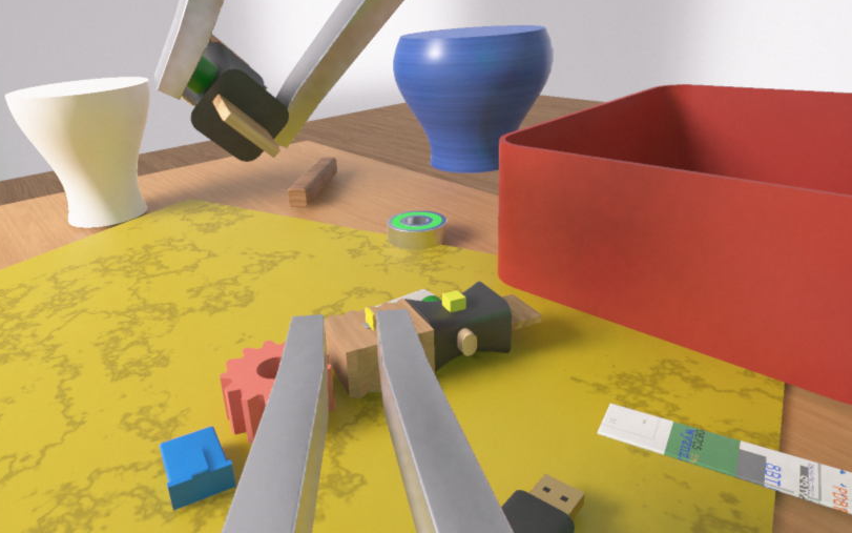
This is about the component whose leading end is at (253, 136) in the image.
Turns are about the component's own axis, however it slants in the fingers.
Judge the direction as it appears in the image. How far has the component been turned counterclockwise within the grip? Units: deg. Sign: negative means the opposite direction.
-13
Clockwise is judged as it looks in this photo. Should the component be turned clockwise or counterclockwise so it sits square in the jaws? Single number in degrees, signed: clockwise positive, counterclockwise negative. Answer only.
-13
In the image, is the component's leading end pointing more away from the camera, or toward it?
Toward
